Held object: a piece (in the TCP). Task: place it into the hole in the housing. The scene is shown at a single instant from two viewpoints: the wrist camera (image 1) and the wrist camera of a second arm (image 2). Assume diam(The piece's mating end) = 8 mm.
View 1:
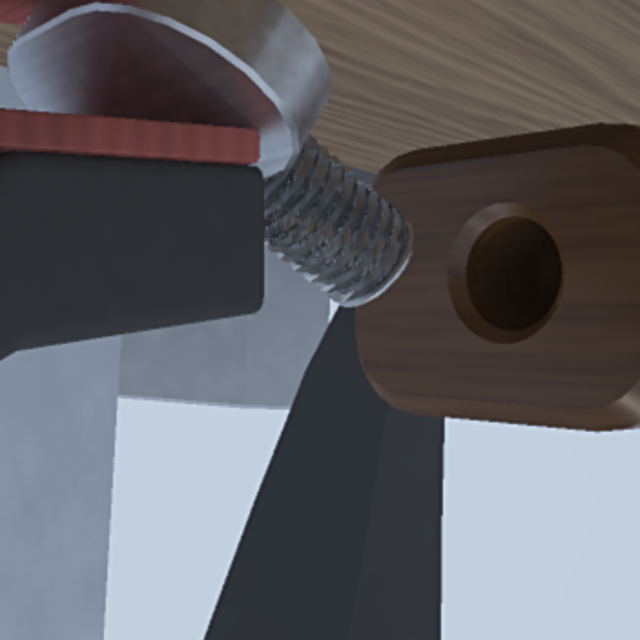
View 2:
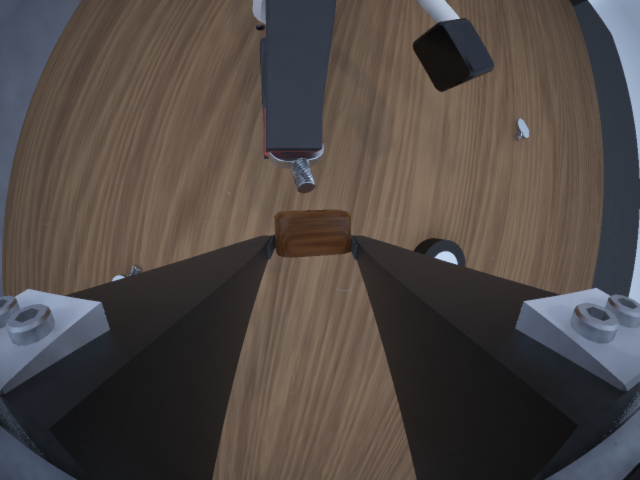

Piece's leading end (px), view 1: [374, 264]
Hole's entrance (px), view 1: [503, 273]
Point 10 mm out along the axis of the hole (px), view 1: [406, 272]
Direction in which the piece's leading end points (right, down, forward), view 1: [0.77, 0.55, 0.33]
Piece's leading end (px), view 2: [306, 188]
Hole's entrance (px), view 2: [315, 211]
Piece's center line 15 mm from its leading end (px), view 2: [298, 160]
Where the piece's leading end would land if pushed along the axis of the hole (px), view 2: [306, 211]
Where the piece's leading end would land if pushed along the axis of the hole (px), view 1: [465, 266]

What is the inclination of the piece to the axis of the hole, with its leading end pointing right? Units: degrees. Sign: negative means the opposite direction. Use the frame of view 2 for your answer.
12

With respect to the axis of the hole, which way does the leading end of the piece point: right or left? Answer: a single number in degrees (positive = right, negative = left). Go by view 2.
12

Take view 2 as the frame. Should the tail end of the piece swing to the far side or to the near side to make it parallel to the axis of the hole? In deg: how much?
Near side, 33 degrees

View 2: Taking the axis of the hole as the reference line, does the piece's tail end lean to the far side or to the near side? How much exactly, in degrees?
Far side, 33 degrees

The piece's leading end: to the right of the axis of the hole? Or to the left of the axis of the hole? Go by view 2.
Left

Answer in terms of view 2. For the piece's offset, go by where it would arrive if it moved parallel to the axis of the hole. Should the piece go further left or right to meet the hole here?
right

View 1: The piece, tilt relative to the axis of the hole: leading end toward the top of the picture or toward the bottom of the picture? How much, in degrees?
Down, 34 degrees

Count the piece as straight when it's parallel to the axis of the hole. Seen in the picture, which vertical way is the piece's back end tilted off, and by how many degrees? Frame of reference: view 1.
Up, 34°
